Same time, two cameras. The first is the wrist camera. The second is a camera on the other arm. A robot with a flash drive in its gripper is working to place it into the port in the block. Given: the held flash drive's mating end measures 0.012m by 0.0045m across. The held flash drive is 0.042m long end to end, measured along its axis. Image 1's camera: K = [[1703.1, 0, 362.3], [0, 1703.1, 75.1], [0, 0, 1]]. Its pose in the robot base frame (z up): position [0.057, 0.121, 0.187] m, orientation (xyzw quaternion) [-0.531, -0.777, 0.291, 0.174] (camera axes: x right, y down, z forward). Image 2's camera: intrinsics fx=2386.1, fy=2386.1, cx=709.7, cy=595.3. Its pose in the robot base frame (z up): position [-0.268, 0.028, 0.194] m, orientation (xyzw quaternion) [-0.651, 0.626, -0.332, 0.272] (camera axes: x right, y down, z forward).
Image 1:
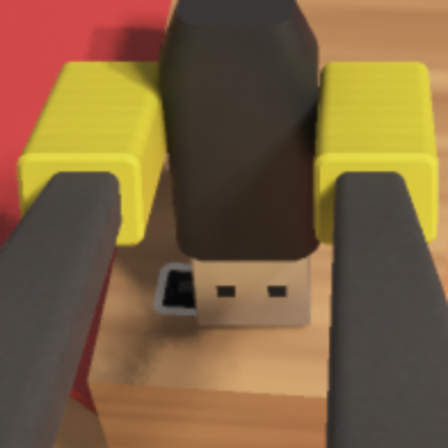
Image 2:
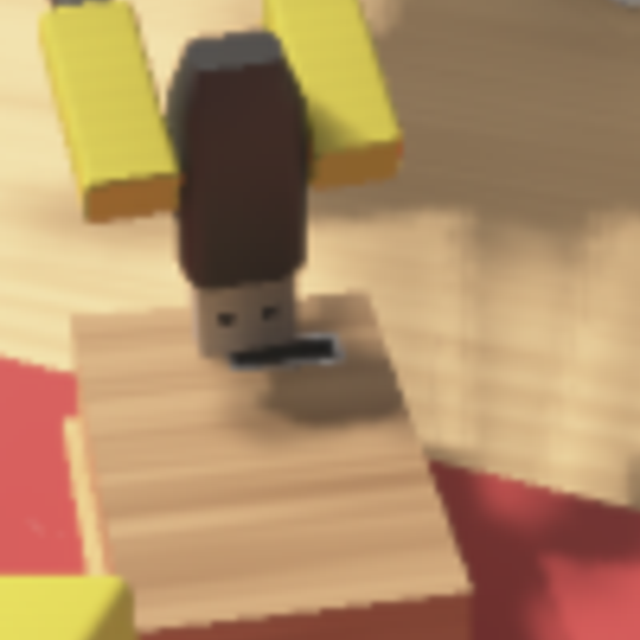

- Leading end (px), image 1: [255, 310]
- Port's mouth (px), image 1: [220, 291]
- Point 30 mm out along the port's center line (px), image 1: [188, 120]
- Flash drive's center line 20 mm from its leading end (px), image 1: [246, 177]
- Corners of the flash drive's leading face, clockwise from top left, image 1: [200, 294], [311, 294], [310, 327], [197, 327]
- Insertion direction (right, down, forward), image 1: [0.04, 0.64, 0.77]
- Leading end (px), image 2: [245, 339]
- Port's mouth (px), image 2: [283, 352]
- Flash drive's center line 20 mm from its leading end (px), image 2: [240, 209]
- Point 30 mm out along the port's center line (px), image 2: [278, 129]
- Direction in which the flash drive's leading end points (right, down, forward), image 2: [-0.11, 0.66, 0.74]
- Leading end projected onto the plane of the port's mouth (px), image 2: [246, 343]
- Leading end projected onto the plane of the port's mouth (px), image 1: [255, 314]

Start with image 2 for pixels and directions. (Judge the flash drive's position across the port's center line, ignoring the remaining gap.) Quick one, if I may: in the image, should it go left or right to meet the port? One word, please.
right

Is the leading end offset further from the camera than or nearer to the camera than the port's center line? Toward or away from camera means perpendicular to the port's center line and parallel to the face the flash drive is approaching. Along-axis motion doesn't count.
Further

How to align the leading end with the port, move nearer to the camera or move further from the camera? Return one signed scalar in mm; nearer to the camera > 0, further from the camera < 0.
1.9

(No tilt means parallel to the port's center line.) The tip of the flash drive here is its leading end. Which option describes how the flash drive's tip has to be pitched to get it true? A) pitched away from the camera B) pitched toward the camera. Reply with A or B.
B

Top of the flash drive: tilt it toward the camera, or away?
Away

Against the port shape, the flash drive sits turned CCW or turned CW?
CCW

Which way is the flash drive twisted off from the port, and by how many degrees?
Counterclockwise, 5.6°

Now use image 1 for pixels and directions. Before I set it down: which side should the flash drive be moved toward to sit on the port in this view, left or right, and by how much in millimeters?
Left, 3.2 millimeters

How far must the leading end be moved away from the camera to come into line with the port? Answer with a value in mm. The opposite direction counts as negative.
3.6

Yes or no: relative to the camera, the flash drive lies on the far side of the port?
No
